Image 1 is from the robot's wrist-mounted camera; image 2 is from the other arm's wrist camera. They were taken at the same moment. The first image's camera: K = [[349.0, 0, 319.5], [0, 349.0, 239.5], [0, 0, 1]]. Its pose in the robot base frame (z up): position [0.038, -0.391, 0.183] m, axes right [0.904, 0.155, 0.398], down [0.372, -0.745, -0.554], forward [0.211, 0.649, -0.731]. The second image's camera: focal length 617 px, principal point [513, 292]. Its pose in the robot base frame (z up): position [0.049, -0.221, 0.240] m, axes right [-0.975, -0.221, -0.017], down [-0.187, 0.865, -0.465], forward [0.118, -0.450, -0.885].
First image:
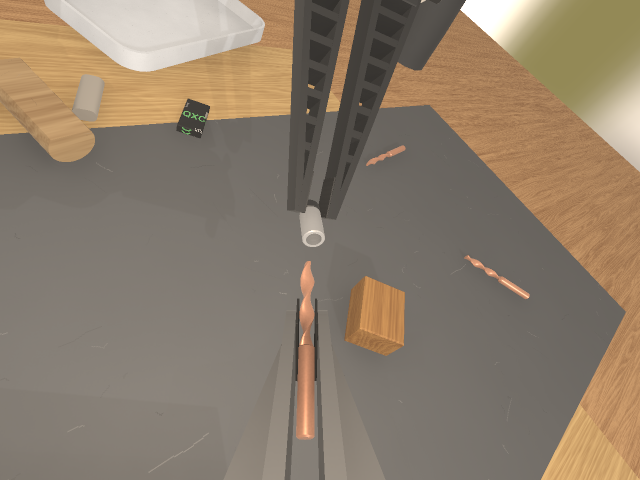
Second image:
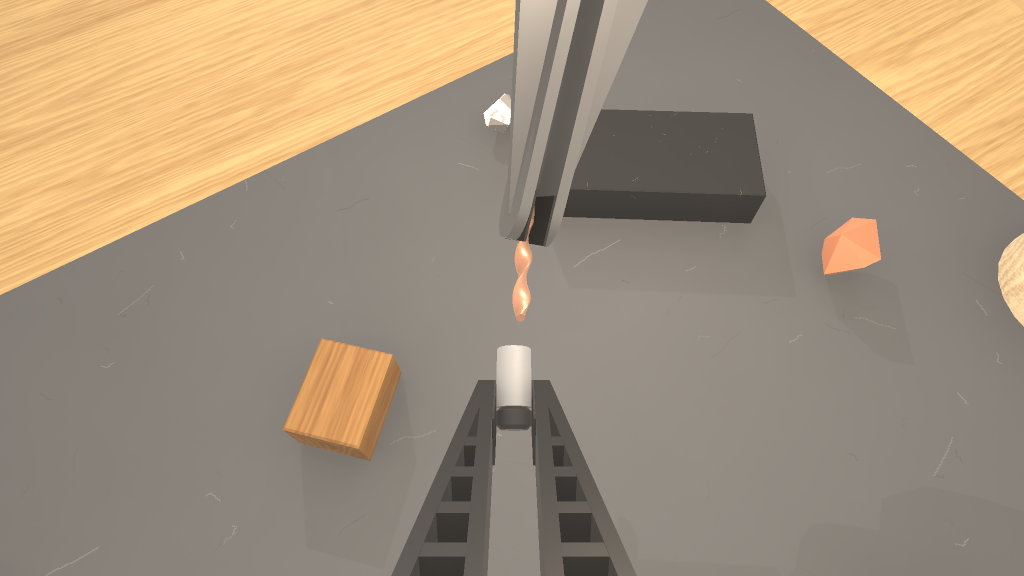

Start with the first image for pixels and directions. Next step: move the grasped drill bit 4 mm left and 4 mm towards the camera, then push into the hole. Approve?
Not yet. That move goes the wrong way. Tilt the grasped drill bit's back end 7° right and 8° towards the camera, pivoting on its leading end. Shift the grasped drill bit 4 mm right and 4 mm towards the camera. Then slide it straight in.
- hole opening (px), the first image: [313, 239]
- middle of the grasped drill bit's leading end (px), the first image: [307, 264]
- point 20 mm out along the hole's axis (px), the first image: [319, 273]
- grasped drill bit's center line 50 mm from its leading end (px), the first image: [306, 385]
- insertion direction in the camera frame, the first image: [-0.12, -0.68, 0.72]
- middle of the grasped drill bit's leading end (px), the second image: [520, 317]
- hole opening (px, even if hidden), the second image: [513, 348]
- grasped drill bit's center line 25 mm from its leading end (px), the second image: [523, 249]
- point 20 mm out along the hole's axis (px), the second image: [513, 284]
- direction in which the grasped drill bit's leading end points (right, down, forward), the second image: [-0.05, 0.89, -0.45]
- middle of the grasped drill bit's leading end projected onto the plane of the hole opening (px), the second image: [520, 351]
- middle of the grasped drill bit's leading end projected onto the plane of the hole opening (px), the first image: [305, 247]
